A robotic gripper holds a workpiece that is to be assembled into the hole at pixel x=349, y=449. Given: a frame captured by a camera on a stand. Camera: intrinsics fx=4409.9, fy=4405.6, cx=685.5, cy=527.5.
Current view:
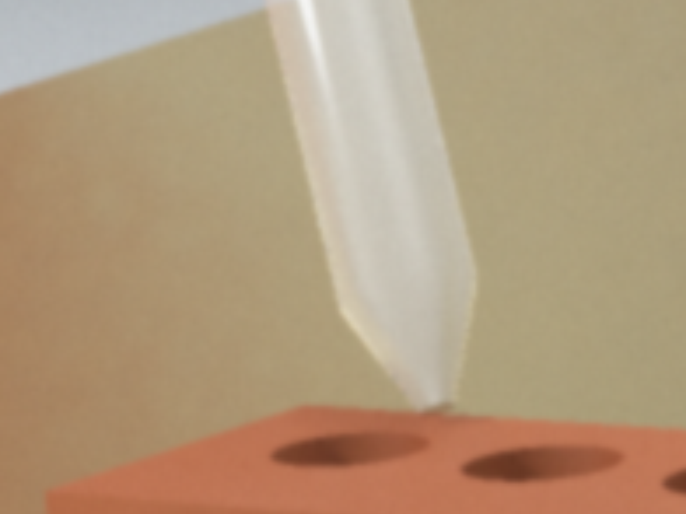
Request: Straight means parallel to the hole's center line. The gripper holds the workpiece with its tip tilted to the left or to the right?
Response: The tip is tilted to the right.
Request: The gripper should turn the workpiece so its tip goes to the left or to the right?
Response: So the tip goes to the left.
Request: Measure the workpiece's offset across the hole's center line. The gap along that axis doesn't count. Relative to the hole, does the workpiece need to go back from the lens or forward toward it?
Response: Forward toward the lens, 8.0 mm.
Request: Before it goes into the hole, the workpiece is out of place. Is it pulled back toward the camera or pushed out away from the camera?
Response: Pushed out
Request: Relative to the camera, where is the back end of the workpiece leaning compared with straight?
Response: Away from the camera
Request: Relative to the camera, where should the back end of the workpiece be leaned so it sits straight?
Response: Toward the camera
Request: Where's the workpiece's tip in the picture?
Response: (437, 409)
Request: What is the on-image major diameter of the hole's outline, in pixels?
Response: 161
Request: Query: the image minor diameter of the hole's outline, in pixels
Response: 32
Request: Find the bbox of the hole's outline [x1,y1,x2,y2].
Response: [269, 432, 429, 467]
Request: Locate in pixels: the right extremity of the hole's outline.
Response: (429, 442)
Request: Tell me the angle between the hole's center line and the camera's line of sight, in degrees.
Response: 78
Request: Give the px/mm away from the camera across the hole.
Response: 2.2
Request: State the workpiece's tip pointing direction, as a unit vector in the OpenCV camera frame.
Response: [0.24, 0.93, -0.28]
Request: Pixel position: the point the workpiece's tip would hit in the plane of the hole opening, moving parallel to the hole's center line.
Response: (438, 425)
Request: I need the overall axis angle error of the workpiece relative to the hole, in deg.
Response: 31
